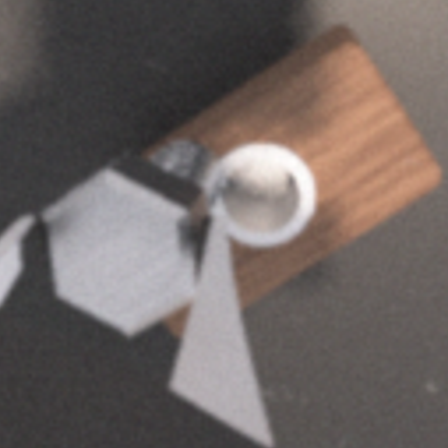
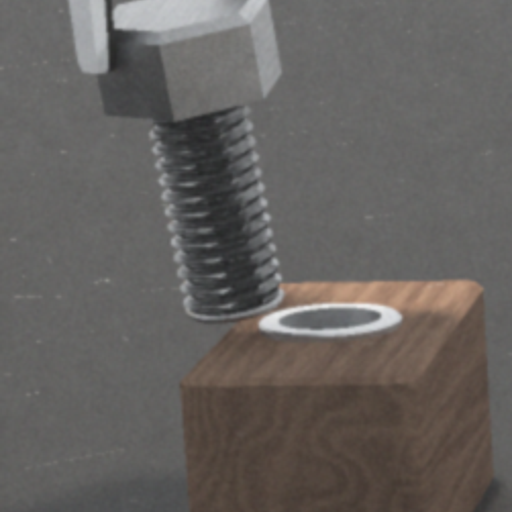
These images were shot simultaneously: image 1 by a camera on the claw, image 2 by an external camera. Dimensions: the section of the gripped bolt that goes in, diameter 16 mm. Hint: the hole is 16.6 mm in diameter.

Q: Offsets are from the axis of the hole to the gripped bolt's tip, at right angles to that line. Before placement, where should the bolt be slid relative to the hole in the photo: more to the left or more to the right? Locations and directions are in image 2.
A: It should be slid more to the right.
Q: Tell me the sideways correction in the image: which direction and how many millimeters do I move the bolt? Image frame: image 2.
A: Right, 14.7 mm
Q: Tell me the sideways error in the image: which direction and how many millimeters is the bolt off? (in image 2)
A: Left, 14.7 mm
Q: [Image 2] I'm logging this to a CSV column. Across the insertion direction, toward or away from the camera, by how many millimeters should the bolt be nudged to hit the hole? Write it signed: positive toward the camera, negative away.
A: -6.2
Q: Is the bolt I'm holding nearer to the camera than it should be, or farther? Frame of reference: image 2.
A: It's nearer than it should be.
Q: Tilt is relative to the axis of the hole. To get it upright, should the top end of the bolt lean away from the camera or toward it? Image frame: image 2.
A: away
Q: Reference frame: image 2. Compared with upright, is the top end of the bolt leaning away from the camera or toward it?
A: toward
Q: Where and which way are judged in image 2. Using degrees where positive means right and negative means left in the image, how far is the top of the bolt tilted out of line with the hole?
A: -6°
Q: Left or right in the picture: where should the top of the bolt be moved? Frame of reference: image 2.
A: Right
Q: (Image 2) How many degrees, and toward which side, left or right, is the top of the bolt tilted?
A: 6 degrees, left
